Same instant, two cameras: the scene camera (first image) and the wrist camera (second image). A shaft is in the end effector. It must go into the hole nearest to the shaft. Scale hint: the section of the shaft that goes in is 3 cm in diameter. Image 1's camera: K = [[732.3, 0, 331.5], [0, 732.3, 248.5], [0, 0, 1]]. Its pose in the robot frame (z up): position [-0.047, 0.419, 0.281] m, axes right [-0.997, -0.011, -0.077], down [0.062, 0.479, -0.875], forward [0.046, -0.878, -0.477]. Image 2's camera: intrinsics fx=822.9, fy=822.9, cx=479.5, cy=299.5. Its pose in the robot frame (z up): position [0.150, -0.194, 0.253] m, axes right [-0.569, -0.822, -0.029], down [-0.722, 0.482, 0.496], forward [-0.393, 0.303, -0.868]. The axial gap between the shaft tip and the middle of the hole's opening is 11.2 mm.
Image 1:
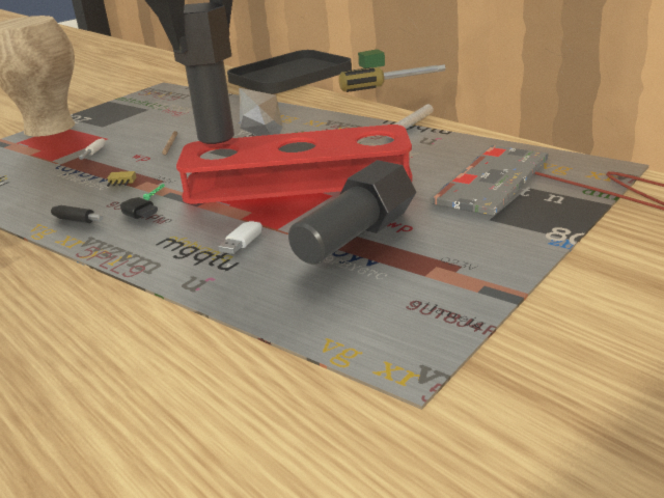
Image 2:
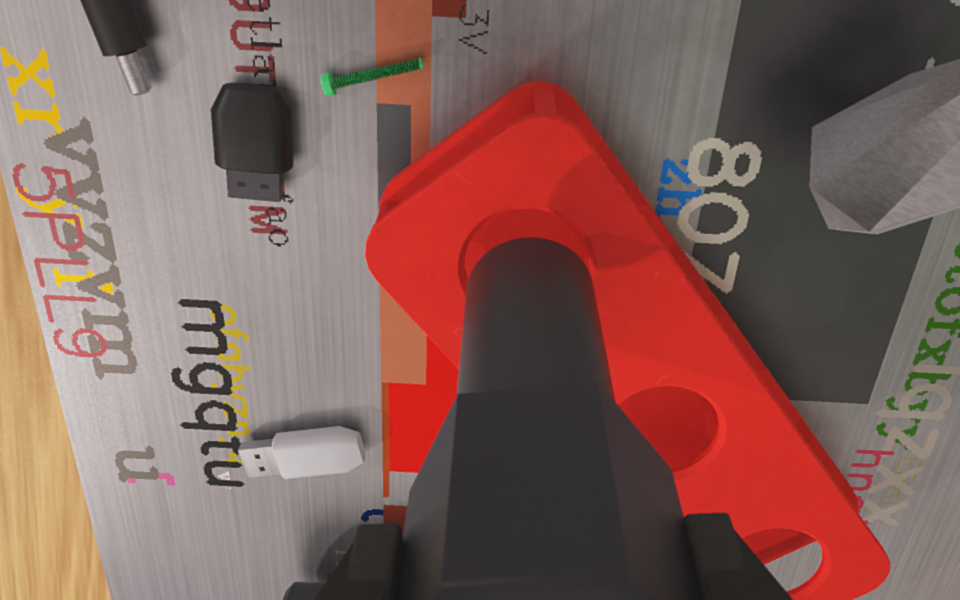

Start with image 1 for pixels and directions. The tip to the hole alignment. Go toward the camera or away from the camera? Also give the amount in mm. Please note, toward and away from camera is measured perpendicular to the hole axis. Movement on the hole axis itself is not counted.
0 mm
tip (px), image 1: (216, 138)
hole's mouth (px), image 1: (218, 151)
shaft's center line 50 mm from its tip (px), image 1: (206, 77)
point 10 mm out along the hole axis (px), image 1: (216, 140)
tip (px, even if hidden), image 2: (529, 291)
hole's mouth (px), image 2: (527, 269)
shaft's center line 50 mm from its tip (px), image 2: (536, 423)
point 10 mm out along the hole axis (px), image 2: (527, 288)
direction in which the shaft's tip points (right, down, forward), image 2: [0.03, -0.50, 0.87]
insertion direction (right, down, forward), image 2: [0.03, -0.50, 0.87]
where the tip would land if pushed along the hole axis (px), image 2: (528, 269)
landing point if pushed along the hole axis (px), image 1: (218, 151)
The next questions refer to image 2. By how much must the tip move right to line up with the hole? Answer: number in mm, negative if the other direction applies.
0
